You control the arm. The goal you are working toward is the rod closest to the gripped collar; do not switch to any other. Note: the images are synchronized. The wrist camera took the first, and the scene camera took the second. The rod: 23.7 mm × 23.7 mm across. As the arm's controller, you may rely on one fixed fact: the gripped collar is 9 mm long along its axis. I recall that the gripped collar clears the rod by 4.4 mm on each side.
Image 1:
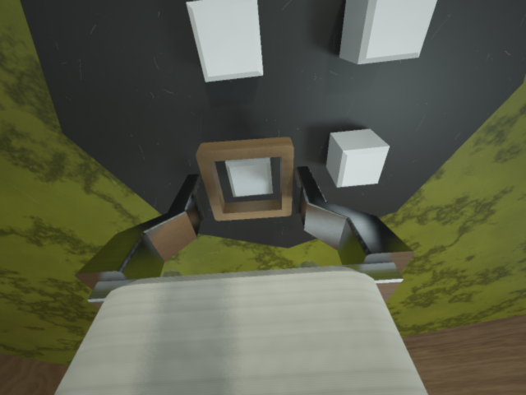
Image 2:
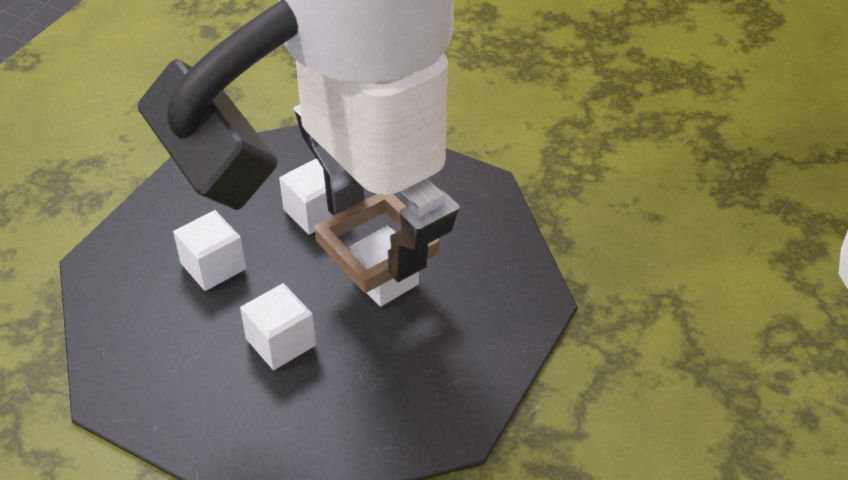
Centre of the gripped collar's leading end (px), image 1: (249, 178)
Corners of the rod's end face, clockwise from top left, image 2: (355, 244), (388, 225), (412, 248), (379, 267)
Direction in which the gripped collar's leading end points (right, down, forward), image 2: [0.00, 0.69, 0.73]
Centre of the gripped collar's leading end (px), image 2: (377, 246)
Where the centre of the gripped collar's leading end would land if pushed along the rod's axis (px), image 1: (249, 175)
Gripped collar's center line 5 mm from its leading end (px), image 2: (376, 238)
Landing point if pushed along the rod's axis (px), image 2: (377, 250)
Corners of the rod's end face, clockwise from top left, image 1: (229, 167), (266, 163), (269, 193), (236, 196)
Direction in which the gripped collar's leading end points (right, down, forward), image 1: [-0.03, -0.64, 0.77]
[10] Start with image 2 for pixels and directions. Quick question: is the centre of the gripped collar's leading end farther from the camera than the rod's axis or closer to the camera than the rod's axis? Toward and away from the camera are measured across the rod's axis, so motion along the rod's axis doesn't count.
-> Closer
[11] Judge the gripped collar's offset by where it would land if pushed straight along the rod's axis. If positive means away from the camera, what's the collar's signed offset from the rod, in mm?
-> -2 mm
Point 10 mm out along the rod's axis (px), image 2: (383, 231)
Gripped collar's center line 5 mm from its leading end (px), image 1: (249, 183)
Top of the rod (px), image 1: (250, 181)
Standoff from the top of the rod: 3 mm
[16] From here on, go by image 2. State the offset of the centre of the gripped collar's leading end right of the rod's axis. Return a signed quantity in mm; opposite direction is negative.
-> -3
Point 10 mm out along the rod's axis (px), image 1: (250, 192)
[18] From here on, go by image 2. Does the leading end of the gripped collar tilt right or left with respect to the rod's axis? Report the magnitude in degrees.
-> 0°
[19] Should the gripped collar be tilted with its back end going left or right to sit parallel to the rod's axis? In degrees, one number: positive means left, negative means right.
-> 0
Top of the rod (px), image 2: (384, 246)
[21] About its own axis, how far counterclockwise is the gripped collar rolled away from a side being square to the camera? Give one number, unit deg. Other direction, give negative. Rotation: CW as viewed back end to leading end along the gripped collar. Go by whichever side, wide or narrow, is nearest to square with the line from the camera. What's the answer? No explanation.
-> 33
